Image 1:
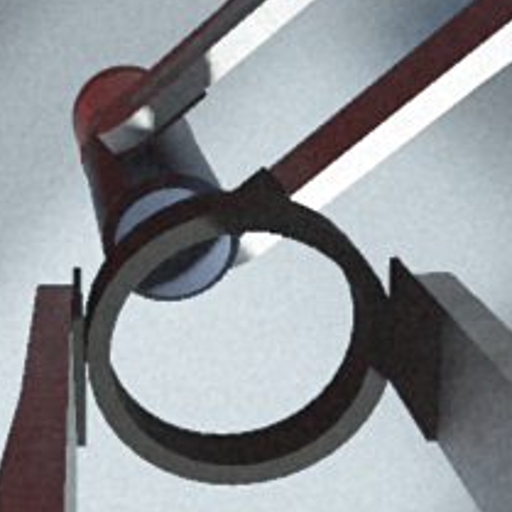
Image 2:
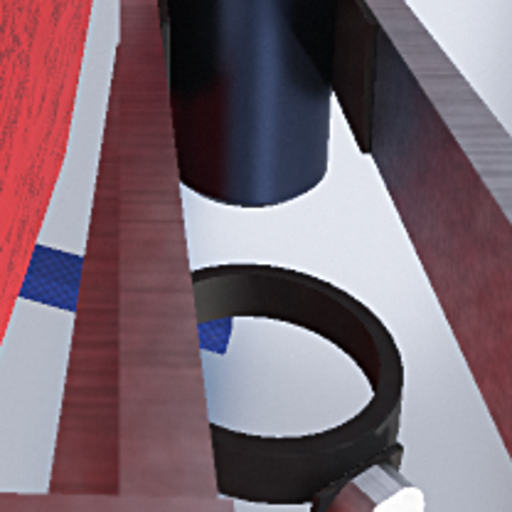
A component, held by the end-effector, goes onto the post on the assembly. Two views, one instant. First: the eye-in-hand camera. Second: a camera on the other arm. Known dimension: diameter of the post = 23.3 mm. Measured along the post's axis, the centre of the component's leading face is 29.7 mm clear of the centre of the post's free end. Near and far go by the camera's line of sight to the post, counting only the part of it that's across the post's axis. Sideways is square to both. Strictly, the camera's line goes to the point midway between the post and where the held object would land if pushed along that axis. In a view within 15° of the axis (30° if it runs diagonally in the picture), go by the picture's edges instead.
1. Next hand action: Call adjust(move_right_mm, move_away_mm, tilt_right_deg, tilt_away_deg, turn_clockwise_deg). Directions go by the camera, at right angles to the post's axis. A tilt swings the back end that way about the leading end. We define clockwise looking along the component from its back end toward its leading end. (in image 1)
adjust(-3.1, -2.1, 0, 0, 0)
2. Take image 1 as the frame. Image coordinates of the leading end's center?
[228, 326]
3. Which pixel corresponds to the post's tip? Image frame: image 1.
[172, 243]
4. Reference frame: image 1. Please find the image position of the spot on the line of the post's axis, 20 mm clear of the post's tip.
[191, 293]
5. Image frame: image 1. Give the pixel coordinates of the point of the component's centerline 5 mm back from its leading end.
[235, 342]
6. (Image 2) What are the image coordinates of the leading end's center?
[260, 347]
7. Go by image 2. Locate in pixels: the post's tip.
[243, 168]
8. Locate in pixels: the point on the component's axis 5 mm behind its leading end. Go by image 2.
[259, 374]
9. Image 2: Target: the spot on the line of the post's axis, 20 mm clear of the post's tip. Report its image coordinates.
[240, 284]
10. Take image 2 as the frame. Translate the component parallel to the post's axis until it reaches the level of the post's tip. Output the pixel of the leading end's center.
[266, 177]
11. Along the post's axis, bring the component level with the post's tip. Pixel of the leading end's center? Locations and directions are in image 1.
[194, 247]
